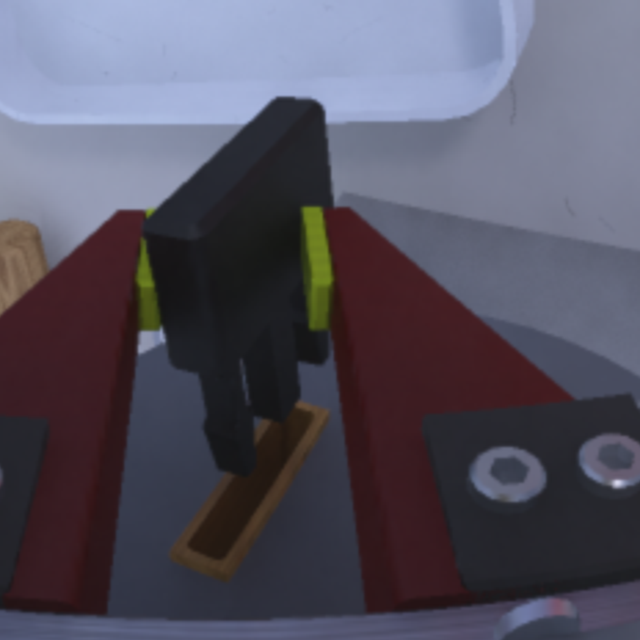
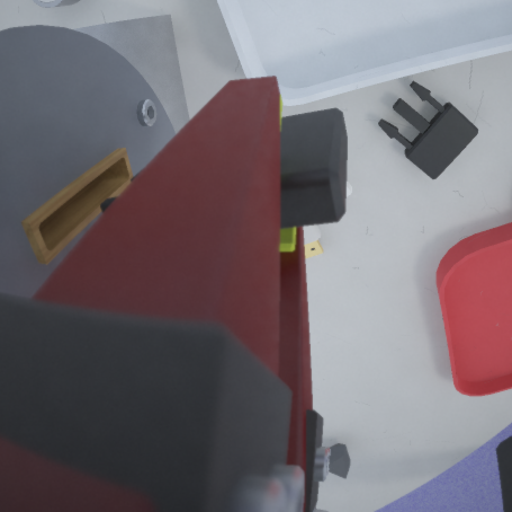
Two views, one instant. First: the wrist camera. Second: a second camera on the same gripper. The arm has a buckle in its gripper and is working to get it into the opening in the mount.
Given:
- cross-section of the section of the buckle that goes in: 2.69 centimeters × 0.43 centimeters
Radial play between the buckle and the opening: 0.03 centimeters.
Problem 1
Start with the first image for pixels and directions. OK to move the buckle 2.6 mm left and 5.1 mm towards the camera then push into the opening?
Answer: Not yet. Swing the buckle's rear end 6° right and 3° towards the camera, pivoting on its leading end. Then make that move, and push it straight in.
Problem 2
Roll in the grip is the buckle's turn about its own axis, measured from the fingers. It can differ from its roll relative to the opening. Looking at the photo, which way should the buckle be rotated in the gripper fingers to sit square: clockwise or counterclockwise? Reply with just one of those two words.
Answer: counterclockwise
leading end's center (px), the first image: [277, 408]
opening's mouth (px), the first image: [255, 477]
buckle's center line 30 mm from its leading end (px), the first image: [248, 206]
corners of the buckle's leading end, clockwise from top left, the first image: [301, 348], [330, 354], [247, 478], [215, 469]
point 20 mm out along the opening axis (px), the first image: [254, 365]
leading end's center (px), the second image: [139, 184]
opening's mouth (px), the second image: [90, 198]
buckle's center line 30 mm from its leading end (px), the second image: [302, 158]
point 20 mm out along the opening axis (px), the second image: [189, 197]
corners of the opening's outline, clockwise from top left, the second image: [37, 225], [124, 155], [130, 177], [48, 253]
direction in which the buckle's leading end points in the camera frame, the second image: [-0.95, 0.14, 0.29]
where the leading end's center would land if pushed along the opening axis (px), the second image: [106, 185]
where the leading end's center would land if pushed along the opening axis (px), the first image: [276, 448]
